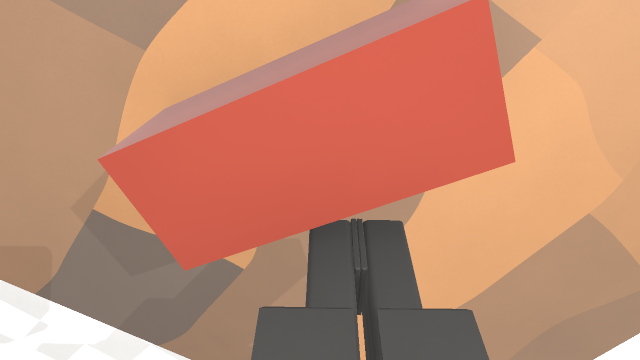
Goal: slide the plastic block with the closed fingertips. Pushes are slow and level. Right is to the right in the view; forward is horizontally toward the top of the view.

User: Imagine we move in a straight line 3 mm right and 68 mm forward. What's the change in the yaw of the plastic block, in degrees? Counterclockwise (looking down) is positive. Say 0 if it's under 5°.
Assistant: 32

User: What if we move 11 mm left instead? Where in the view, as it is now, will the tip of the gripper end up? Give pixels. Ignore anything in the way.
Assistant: [322, 242]
